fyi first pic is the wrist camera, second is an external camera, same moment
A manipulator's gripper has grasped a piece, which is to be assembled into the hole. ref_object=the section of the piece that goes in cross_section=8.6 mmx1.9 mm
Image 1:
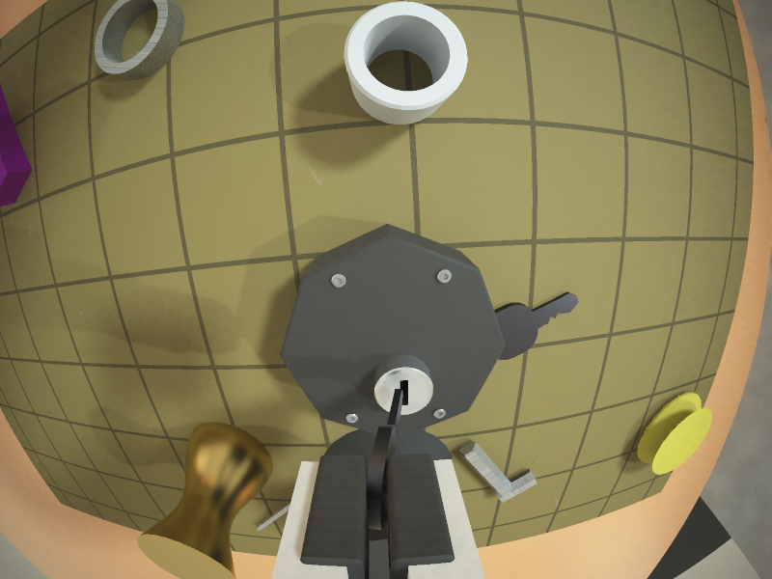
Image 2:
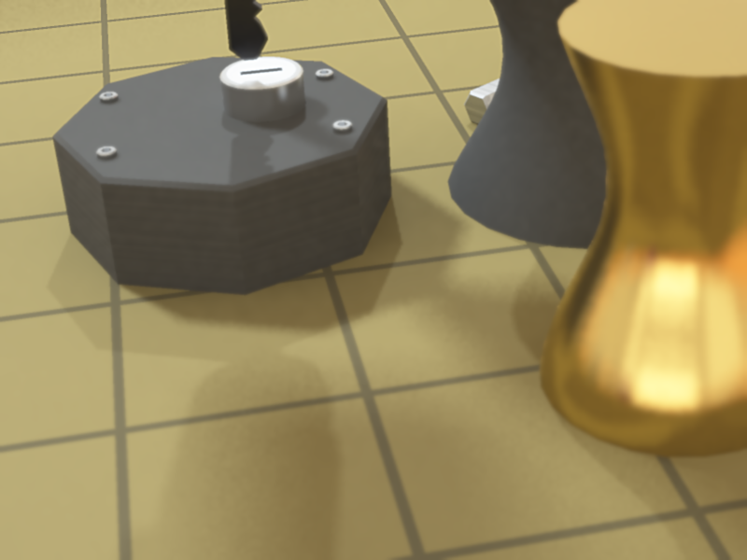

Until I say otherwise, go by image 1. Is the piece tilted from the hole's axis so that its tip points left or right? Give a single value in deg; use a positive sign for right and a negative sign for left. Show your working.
Tip at [399, 395]
30 mm back along its center line: [383, 474]
If it were straight, that would be at [408, 473]
The difference has a component of 25.0 px left
At about 4.64 px/mm, that's 25.0 / 4.64 = 5.4 mm
Its rear end leans asin(5.4 / 30) = 10° that way, so its tip points right
Final answer: 10
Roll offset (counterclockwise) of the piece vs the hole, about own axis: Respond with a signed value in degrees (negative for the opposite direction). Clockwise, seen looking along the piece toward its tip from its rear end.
-2
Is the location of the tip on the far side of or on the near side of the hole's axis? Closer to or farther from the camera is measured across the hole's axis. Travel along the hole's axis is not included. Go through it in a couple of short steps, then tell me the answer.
Image 1: tip at [399, 395], hole at [404, 393]
Image 2: tip at [250, 58], hole at [261, 71]
Let g be the gap along the axis, d the offset away from image 1's camera, and s the offset to the right in image 1
s ≈ -1.4 mm
In image 1 it looks 0.4 mm out along the axis: 0.58 g + 0.81 d + 0.01 s = 0.4
In image 2 it looks 2.9 mm out along the axis: 0.93 g + 0.05 d + 0.36 s = 2.9
Solving: g = 3.8 mm, d = -2.2 mm
Final answer: near side
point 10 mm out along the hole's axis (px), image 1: [406, 413]
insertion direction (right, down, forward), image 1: [-0.03, -0.32, 0.95]
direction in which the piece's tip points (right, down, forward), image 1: [0.15, -0.33, 0.93]
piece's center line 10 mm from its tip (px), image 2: [247, 16]
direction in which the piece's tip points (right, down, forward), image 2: [0.01, 0.76, 0.65]
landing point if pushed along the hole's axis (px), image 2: [252, 75]
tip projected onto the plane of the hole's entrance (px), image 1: [398, 387]
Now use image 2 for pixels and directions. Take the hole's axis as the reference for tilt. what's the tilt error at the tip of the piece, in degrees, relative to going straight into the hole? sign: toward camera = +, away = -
-10°
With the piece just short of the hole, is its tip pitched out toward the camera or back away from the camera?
Back away from the camera
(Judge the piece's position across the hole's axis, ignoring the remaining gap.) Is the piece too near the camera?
Yes
